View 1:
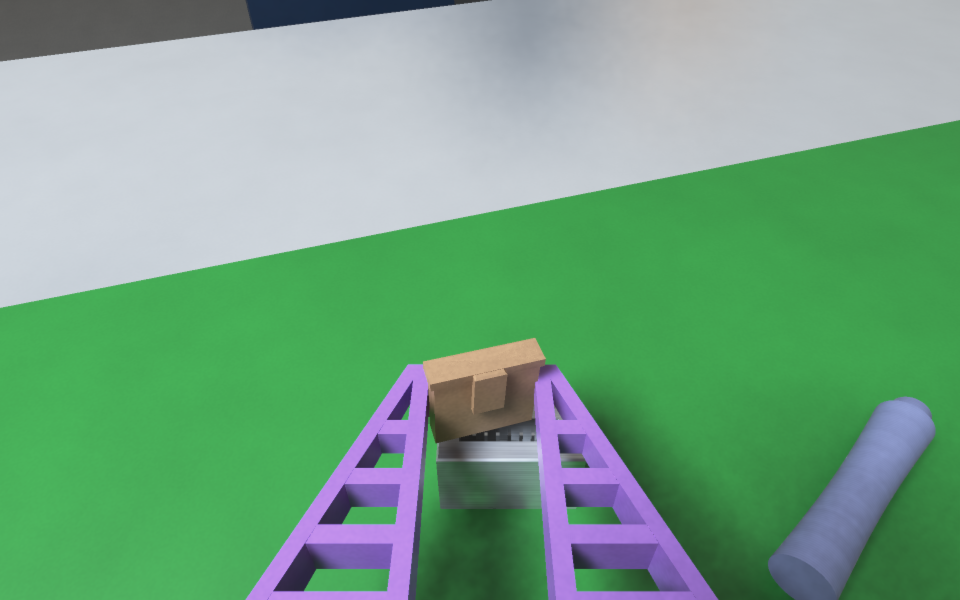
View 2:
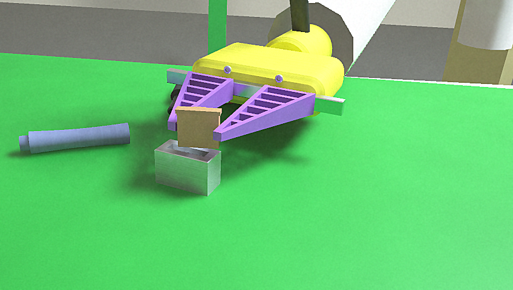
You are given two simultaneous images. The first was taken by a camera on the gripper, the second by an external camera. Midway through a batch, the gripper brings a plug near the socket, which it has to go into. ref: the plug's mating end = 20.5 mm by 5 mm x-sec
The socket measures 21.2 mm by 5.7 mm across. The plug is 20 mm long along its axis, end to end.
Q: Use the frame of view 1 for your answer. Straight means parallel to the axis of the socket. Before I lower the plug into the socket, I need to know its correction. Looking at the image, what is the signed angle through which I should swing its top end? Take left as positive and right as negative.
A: 2.3°
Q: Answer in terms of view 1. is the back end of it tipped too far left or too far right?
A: right
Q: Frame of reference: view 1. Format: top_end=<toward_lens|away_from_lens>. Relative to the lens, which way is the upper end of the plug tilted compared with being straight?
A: top_end=toward_lens
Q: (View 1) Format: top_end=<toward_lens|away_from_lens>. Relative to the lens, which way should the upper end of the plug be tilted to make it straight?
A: top_end=away_from_lens
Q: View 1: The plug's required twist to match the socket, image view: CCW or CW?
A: CW
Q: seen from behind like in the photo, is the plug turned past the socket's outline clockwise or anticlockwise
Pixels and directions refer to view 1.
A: anticlockwise
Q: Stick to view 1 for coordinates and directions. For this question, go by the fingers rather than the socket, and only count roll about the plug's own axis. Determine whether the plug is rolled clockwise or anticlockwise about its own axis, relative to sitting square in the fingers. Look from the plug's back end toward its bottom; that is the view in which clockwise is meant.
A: Anticlockwise
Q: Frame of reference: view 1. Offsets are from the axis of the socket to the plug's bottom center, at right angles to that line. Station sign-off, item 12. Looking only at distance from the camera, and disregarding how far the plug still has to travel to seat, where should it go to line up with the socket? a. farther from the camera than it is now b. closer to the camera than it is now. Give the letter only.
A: a
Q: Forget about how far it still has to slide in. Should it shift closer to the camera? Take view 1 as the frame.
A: No
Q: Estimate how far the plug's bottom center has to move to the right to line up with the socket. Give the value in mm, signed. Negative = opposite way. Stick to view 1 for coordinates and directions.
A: 6.1
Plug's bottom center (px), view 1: (480, 422)
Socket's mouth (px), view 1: (509, 429)
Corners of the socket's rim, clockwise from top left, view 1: (459, 418), (558, 418), (561, 441), (459, 441)
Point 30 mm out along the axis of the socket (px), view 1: (515, 329)
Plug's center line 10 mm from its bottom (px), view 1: (482, 392)
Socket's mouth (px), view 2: (187, 150)
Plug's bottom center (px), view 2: (199, 146)
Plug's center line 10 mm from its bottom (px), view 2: (198, 127)
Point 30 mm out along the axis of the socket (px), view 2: (187, 94)
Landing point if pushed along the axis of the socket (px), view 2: (199, 152)
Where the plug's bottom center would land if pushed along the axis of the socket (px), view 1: (480, 431)
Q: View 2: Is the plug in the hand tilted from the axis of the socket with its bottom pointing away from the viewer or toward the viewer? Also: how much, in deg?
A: 2.5° toward
